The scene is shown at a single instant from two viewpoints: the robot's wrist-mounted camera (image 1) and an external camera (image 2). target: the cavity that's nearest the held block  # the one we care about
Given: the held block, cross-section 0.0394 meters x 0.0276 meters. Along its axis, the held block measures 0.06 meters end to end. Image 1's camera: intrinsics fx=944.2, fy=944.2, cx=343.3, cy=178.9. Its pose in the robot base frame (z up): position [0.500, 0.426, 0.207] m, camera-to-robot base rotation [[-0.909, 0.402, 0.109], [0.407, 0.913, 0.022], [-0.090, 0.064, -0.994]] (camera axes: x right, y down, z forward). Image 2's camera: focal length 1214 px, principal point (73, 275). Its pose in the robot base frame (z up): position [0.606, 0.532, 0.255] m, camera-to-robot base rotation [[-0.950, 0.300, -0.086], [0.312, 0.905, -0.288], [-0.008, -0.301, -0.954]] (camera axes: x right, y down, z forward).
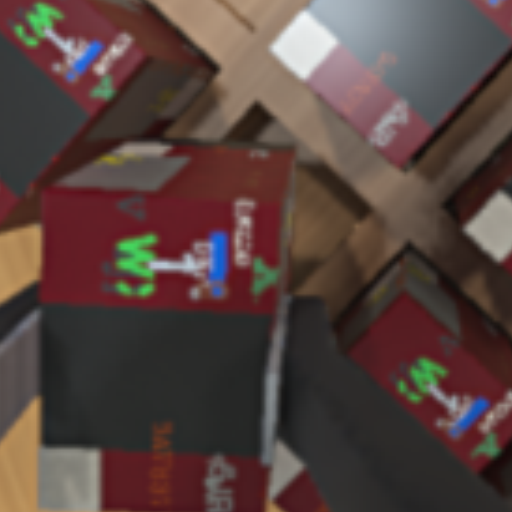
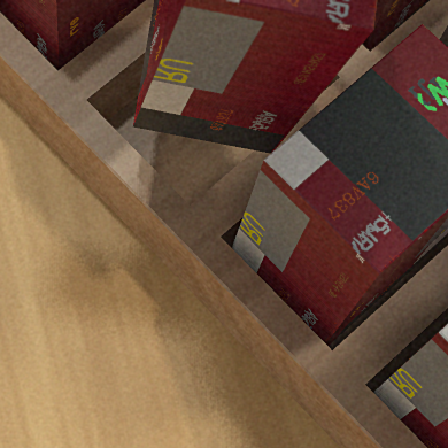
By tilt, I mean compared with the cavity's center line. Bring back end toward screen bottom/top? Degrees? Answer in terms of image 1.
Toward screen top, 5.0°

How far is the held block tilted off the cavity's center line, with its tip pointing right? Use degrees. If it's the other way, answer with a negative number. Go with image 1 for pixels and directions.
-6.1

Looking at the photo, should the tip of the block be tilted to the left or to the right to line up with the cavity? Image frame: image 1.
To the right.

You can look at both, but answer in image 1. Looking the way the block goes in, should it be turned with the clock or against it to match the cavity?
With it

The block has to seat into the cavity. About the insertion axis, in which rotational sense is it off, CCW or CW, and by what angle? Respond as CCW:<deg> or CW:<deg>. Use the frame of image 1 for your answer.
CCW:39.0
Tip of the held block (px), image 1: (216, 247)
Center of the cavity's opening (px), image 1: (242, 233)
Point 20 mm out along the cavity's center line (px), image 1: (220, 247)
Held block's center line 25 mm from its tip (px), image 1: (197, 283)
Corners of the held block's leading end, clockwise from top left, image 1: (142, 135), (297, 144), (286, 355), (136, 347)
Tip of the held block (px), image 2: (216, 47)
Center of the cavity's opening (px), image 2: (213, 88)
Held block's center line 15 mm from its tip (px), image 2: (233, 16)
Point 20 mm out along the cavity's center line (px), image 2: (223, 42)
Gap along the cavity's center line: 19 mm
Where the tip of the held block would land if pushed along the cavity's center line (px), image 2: (207, 89)
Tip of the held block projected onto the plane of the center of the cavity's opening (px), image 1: (236, 235)
